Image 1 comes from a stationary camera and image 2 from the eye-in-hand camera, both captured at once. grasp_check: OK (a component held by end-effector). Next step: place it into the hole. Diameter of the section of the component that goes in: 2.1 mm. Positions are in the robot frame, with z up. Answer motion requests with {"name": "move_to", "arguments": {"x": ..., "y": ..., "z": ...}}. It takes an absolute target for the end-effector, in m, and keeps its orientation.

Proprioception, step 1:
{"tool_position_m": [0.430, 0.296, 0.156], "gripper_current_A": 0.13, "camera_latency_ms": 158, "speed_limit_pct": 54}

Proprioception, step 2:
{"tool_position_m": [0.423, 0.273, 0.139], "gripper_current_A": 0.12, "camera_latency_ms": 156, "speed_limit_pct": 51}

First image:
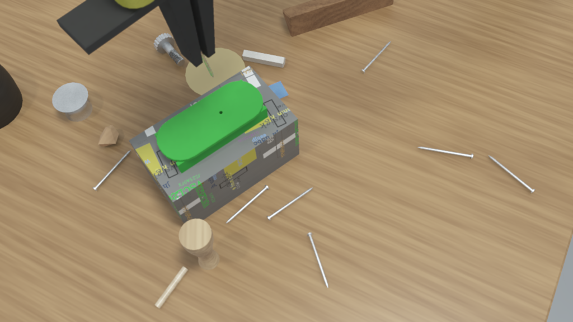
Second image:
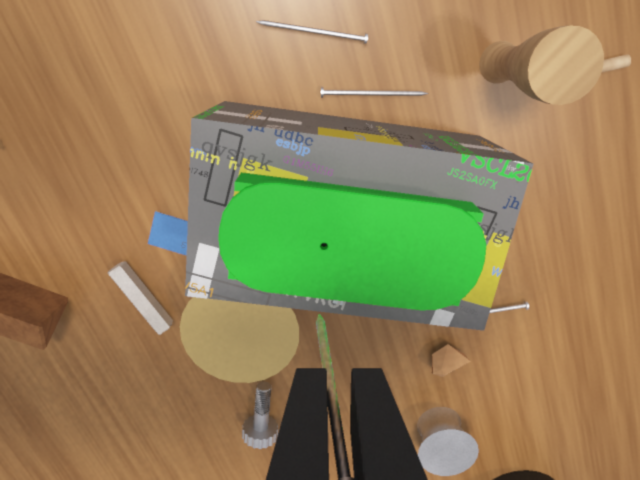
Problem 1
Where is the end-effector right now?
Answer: [0.423, 0.273, 0.139]
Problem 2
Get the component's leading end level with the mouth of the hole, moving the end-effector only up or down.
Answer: {"name": "move_to", "arguments": {"x": 0.423, "y": 0.273, "z": 0.097}}
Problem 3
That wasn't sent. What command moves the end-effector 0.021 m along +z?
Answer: {"name": "move_to", "arguments": {"x": 0.423, "y": 0.273, "z": 0.160}}
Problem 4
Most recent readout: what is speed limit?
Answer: 51%
